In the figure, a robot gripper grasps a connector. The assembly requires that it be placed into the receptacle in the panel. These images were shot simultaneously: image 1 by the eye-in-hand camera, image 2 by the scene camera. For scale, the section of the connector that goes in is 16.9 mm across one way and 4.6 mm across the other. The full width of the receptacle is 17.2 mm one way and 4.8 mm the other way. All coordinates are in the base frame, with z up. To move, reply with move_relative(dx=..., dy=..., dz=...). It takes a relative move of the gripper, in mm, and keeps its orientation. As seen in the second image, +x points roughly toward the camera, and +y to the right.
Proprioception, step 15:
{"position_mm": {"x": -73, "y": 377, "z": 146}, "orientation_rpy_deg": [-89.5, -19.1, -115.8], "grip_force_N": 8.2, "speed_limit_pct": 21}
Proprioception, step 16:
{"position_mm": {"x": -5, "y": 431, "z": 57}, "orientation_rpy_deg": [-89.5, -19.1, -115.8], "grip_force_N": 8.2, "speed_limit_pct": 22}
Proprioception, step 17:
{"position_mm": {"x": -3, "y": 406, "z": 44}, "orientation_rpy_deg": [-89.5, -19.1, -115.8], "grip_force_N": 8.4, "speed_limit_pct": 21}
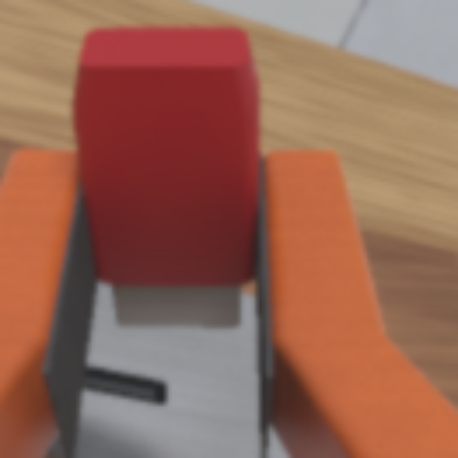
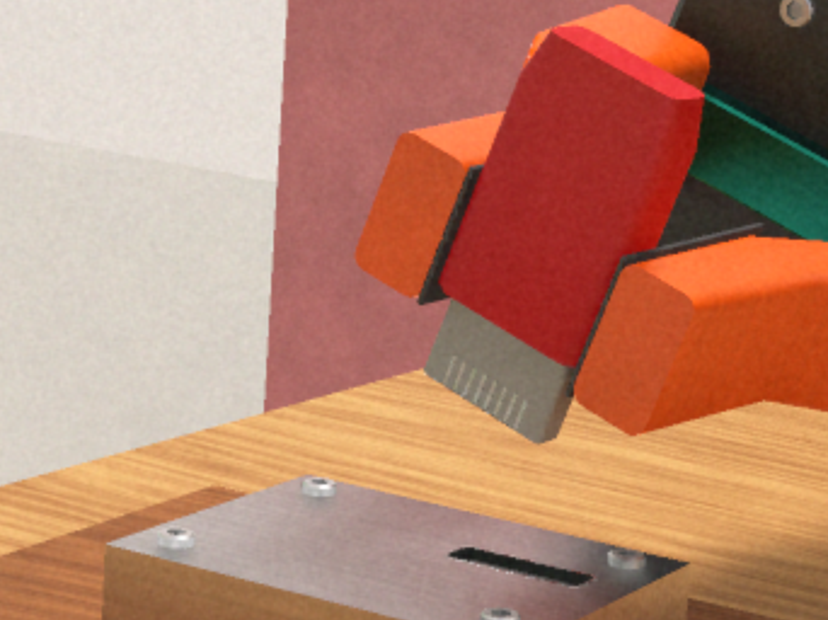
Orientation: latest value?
[-89.5, -19.1, -115.8]
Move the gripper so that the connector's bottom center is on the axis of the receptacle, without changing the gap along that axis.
move_relative(dx=2, dy=5, dz=0)
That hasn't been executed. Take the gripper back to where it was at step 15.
move_relative(dx=-70, dy=-29, dz=102)
